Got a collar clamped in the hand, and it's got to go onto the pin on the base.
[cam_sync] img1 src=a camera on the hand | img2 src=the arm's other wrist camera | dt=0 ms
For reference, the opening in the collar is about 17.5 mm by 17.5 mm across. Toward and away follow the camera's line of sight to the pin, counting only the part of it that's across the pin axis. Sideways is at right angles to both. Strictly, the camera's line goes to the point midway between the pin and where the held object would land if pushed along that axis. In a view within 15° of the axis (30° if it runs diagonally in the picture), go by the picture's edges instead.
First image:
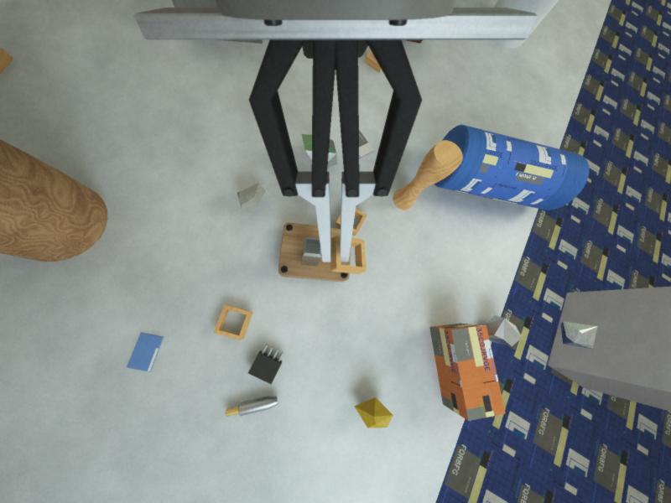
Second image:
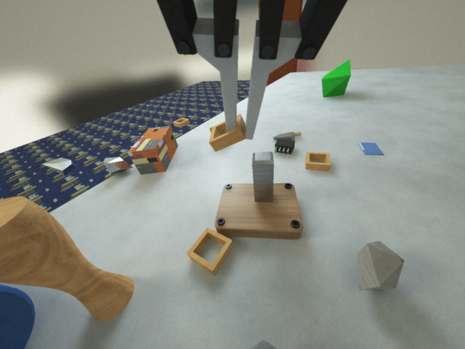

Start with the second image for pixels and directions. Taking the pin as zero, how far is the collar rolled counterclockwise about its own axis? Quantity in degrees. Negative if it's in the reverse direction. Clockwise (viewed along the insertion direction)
4

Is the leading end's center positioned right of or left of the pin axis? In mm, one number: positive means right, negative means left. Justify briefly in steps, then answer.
Leading end at (230, 137), pin at (262, 155)
Gap along the axis ≈ 12.3 mm
Pushed straight on, it lands at (232, 151)
Its miss has a component of 29.3 px left
Scale that way ≈ 1.34 px/mm
Offset = 29.3 / 1.34 = 21.9 mm
=> -21.9

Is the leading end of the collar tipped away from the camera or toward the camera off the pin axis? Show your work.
Leading end at (230, 137)
10 mm back along its center line: (224, 125)
If it were straight, that would be at (228, 124)
The difference has a component of 0.3 px toward the camera
At about 0.56 px/mm, that's 0.3 / 0.56 = 0.5 mm
Its top leans asin(0.5 / 10) = 3° that way, so its leading end points away from the camera
=> away

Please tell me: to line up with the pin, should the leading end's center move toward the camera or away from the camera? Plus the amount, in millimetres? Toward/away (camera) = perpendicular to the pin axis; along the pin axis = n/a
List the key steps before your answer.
The second image: leading end at (230, 137), pin at (262, 155)
The first image: leading end at (345, 256), pin at (313, 246)
Let g be the gap along the axis, d the offset away from the second image's camera, and s the offset to the right in the second image
s ≈ -21.9 mm
In the second image it looks 14.9 mm out along the axis: 0.84 g + 0.54 d + 0.06 s = 14.9
In the first image it looks -0.4 mm out along the axis: 0.26 g - 0.92 d - 0.29 s = -0.4
Solving: g = 12.3 mm, d = 10.8 mm
=> toward, 10.8 mm

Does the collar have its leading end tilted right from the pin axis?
yes

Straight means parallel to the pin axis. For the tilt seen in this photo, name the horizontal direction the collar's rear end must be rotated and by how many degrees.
Right, 20°
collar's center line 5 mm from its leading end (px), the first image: (348, 254)
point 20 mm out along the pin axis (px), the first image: (315, 239)
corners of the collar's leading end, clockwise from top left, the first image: (330, 238), (357, 243), (359, 274), (330, 271)
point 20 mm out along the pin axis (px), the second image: (262, 129)
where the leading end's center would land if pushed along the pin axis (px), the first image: (341, 260)
